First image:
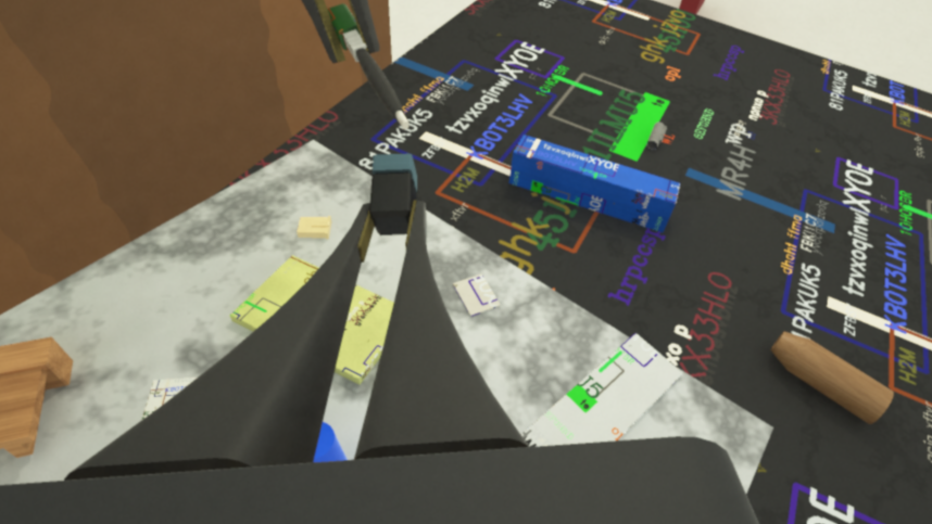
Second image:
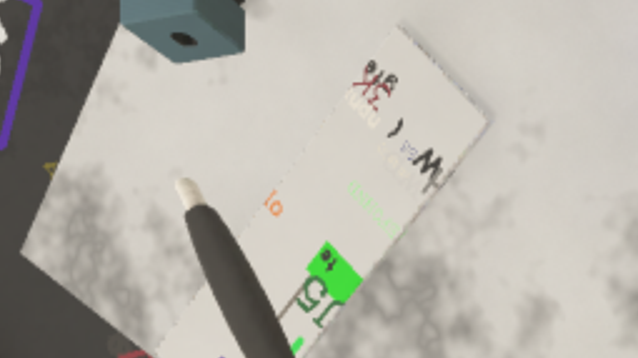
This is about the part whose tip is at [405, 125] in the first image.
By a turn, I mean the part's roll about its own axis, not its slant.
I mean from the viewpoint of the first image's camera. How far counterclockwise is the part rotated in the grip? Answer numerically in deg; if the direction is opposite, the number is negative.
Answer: -20.9
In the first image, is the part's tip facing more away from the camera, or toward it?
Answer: toward
